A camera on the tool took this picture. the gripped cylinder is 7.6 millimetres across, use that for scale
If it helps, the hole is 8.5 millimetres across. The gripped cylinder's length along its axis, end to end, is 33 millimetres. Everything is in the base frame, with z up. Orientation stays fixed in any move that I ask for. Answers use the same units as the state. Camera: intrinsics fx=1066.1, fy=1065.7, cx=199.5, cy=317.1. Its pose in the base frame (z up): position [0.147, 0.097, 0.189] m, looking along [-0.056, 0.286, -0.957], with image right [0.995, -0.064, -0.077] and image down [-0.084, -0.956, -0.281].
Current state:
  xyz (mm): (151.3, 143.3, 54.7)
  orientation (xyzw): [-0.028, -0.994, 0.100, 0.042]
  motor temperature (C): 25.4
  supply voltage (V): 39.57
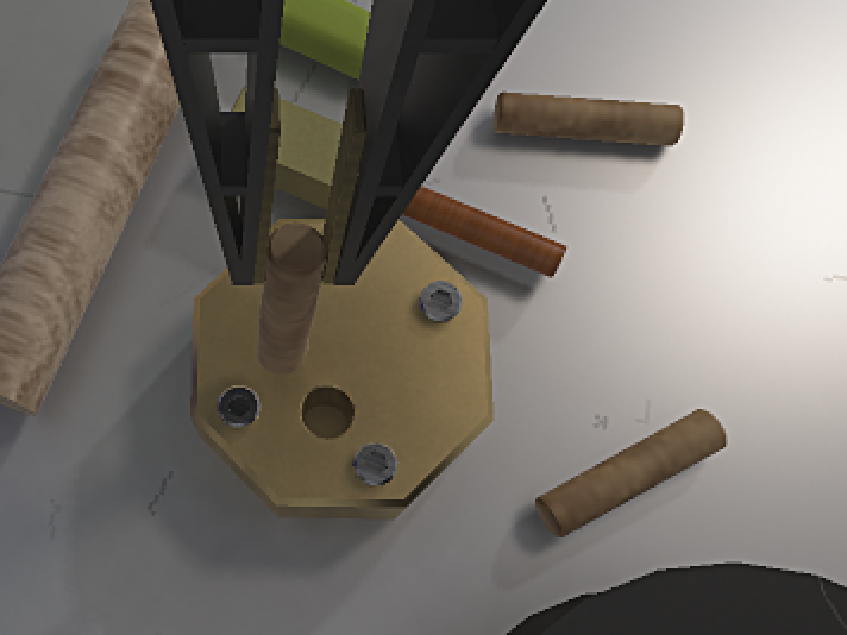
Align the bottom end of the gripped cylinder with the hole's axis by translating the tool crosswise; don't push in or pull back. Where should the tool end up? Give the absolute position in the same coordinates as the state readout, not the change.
(158.1, 135.8, 54.7)
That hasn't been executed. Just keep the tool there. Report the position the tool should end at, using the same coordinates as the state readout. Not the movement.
(151.3, 143.3, 54.7)
